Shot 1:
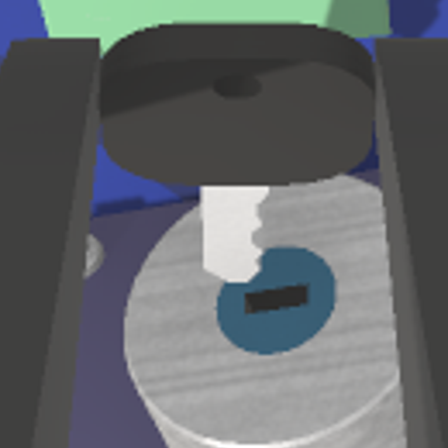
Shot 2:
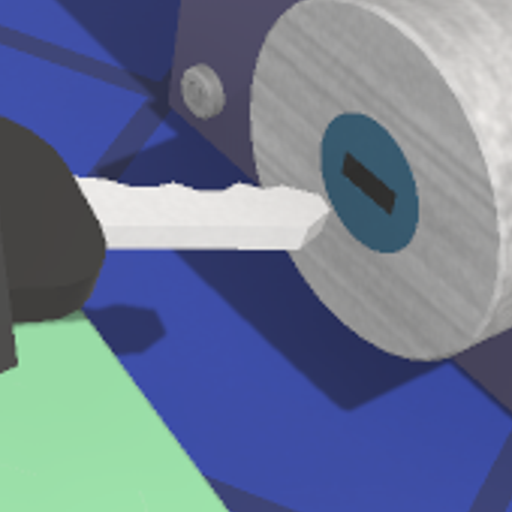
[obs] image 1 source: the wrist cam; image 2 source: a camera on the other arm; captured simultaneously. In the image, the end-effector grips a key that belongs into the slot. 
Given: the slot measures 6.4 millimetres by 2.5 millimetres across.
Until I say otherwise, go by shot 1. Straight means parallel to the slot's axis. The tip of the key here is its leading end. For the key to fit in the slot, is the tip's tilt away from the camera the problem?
Yes
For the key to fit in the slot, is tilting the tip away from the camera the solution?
No
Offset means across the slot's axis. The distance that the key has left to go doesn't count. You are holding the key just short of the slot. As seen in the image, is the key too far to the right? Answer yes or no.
No
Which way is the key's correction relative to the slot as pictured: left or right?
Right
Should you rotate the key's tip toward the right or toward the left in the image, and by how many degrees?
Toward the right, 9.8°
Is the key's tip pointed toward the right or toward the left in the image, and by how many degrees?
Toward the left, 9.8°
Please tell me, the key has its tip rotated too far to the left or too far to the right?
Too far to the left.
